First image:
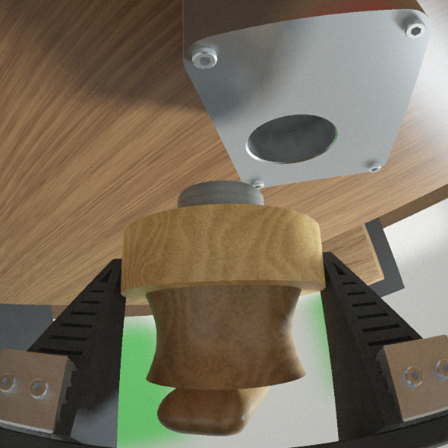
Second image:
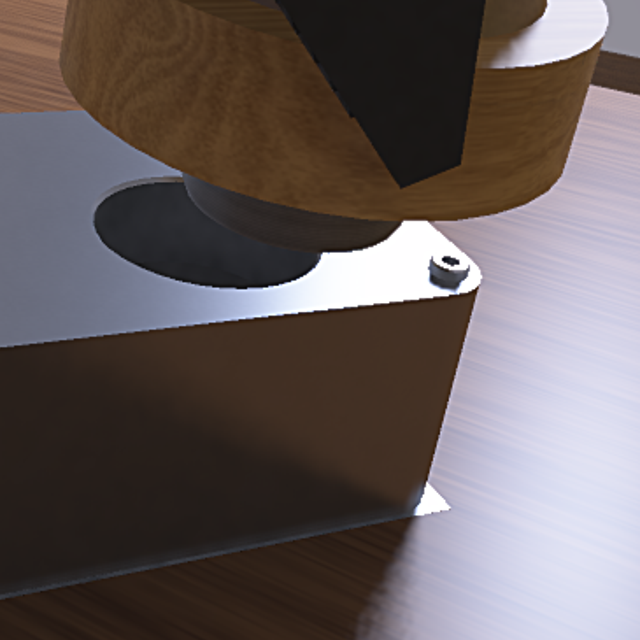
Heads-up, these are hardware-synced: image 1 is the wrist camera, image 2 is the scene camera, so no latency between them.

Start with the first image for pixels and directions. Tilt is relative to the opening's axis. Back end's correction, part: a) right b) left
a

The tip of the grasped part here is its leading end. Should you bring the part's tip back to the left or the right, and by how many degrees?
The left, 2.0°

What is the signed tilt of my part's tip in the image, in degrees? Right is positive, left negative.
2.0°

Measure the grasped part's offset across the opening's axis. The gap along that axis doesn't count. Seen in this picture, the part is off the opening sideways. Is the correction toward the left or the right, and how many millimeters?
Toward the right, 25.4 mm

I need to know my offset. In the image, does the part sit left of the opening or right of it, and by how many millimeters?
Left of it, 25.4 mm

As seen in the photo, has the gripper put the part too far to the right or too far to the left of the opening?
It has put it too far to the left.
